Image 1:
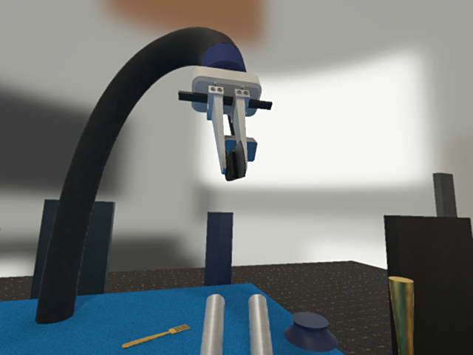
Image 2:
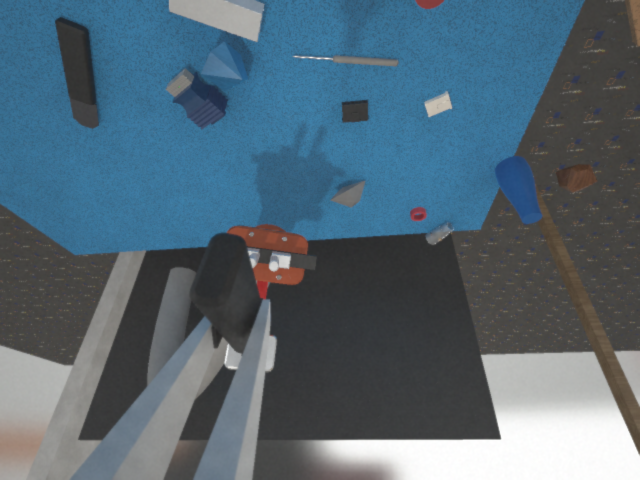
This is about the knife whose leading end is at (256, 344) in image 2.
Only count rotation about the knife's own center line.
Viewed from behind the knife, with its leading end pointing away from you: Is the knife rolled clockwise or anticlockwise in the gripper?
clockwise
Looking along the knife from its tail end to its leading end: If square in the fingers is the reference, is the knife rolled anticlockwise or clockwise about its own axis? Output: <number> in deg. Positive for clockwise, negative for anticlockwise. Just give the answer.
10
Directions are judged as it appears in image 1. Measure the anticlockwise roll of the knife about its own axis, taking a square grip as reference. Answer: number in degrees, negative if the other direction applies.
10
